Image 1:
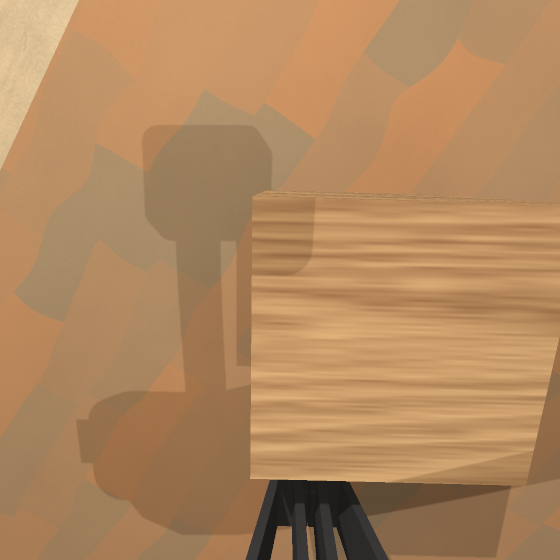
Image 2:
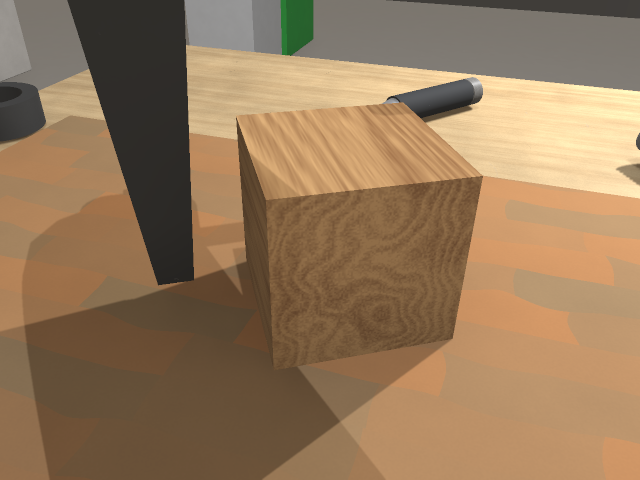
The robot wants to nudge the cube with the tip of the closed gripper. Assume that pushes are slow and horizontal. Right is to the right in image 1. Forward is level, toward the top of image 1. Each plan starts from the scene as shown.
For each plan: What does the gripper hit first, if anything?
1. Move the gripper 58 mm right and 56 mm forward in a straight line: The cube
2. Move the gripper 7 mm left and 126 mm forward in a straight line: The cube
